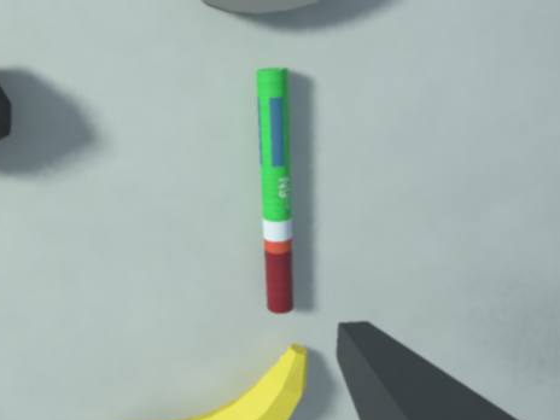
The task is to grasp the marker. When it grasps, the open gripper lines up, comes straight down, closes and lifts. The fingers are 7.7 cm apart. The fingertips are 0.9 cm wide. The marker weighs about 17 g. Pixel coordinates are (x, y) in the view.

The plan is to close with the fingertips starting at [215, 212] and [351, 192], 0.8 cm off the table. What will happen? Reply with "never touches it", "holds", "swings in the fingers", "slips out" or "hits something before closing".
holds
